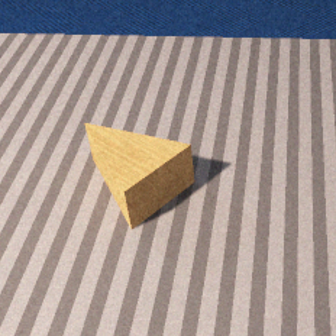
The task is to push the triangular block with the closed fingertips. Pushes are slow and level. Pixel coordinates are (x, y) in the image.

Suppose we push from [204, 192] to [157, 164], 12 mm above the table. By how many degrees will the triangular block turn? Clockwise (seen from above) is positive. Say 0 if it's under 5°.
-38

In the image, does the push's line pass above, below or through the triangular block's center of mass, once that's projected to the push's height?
Above it

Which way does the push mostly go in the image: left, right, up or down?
left
